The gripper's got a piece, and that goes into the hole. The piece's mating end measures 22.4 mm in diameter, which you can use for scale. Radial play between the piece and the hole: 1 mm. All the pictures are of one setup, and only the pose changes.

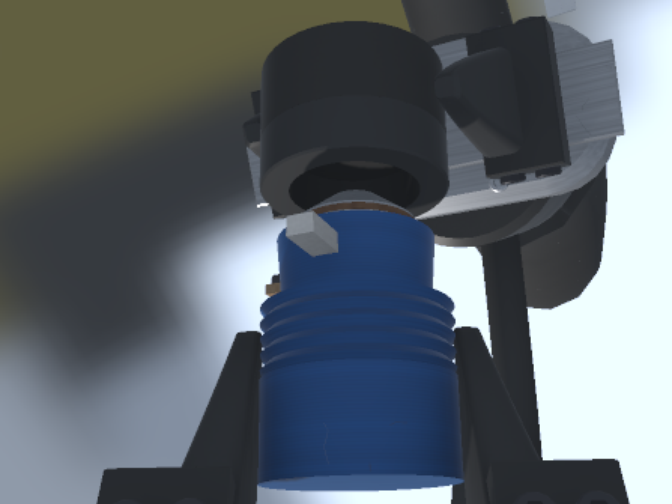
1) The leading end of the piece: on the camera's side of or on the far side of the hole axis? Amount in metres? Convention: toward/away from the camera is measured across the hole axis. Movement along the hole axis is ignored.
Far side, 0.0008 m
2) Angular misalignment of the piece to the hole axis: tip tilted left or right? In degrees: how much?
0°
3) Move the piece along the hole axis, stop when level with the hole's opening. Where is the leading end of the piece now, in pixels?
(354, 194)

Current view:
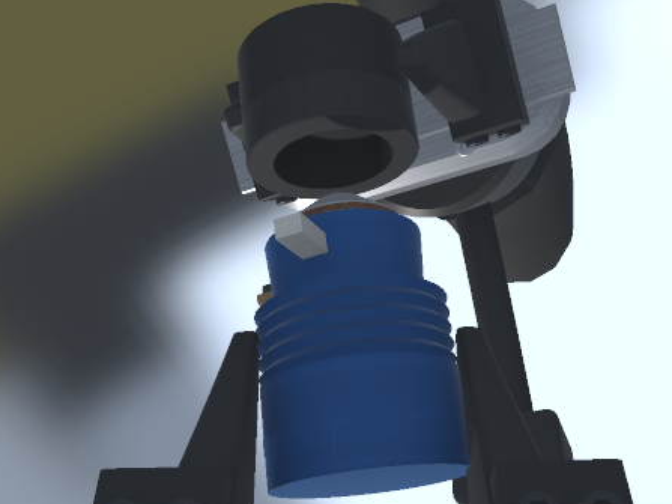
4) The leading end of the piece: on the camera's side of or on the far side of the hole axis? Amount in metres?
Camera's side, 0.0083 m
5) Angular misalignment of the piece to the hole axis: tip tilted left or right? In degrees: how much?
0°
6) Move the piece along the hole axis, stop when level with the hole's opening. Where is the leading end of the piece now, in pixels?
(330, 140)

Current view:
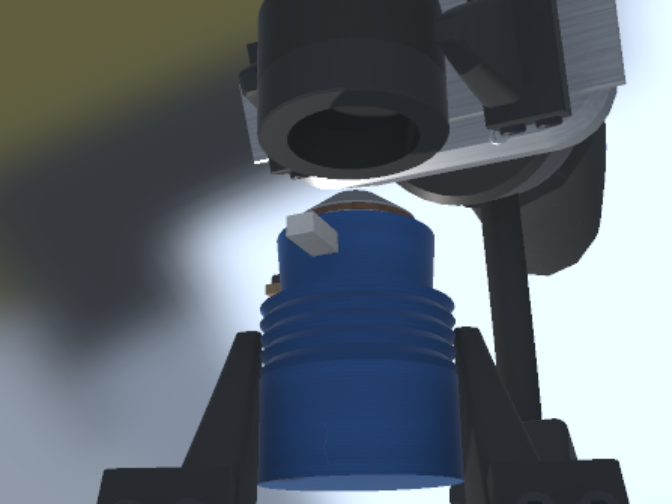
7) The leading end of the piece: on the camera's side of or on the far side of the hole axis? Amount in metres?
Far side, 0.0047 m
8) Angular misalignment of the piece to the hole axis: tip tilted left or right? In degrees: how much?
Right, 1°
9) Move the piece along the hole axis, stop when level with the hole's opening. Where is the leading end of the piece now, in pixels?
(353, 152)

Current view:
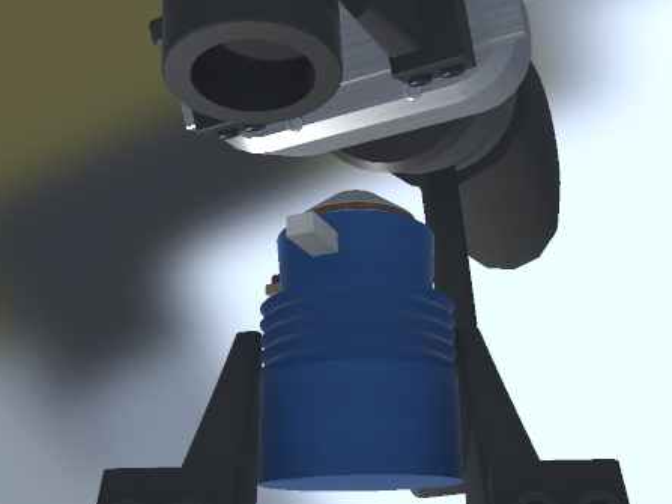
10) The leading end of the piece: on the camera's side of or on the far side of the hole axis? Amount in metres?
Camera's side, 0.0008 m
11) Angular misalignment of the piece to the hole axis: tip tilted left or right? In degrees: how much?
Right, 2°
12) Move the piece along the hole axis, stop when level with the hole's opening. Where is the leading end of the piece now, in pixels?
(346, 73)

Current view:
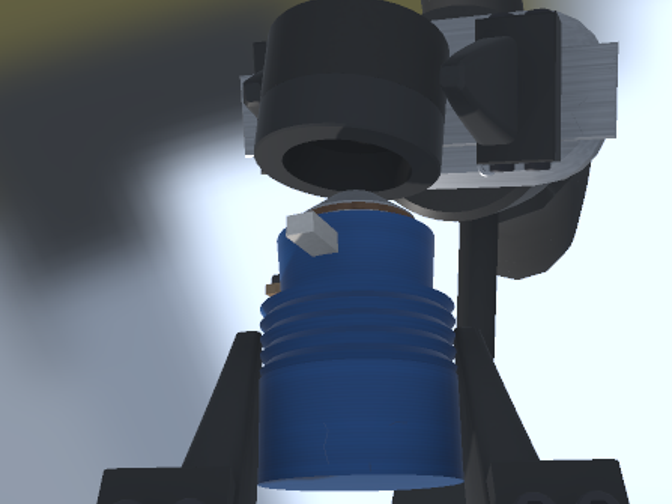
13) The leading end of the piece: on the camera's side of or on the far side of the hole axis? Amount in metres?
Far side, 0.0006 m
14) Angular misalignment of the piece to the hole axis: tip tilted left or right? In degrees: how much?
Left, 6°
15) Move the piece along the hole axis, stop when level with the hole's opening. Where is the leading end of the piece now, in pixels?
(357, 170)

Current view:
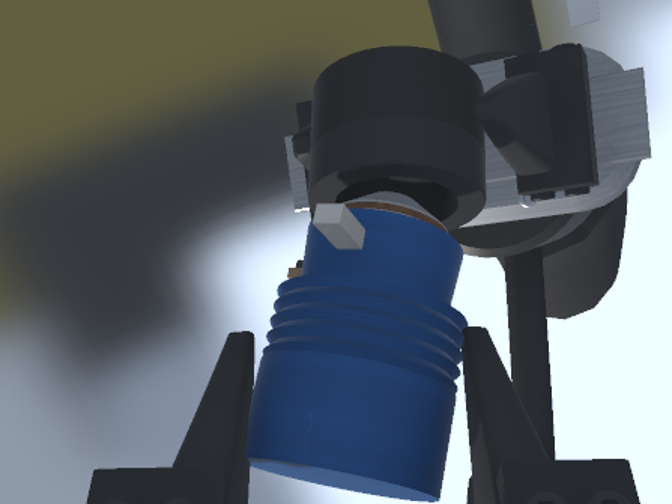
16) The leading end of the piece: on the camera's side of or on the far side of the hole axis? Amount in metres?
Camera's side, 0.0084 m
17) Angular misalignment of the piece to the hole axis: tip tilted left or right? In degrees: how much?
Right, 10°
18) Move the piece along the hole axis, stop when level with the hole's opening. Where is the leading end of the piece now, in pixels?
(393, 186)

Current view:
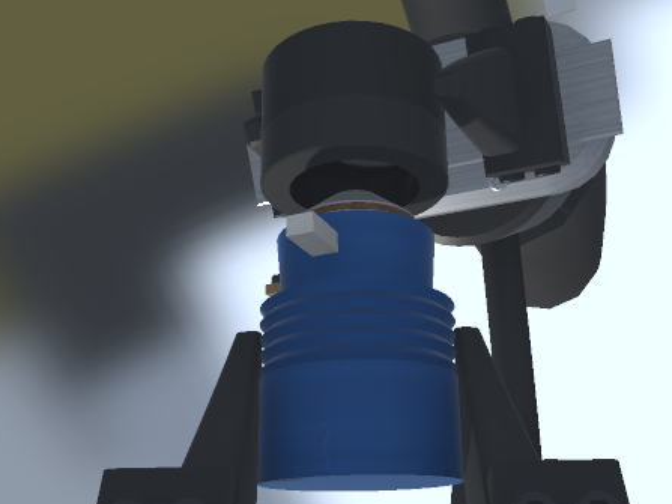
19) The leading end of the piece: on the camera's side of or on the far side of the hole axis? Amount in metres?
0.0000 m
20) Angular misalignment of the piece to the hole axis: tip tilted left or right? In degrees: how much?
0°
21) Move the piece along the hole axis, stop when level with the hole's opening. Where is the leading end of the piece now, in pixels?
(354, 190)

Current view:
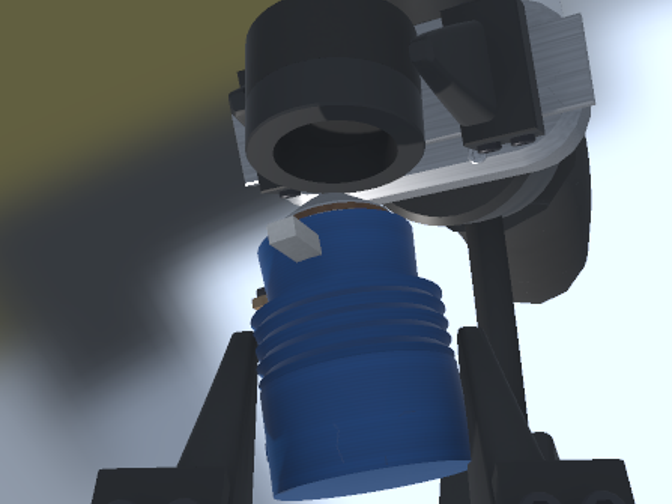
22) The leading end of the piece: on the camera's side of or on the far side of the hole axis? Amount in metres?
Camera's side, 0.0029 m
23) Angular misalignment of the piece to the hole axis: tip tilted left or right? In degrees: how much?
Left, 7°
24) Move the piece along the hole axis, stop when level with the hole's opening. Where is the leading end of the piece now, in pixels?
(326, 146)
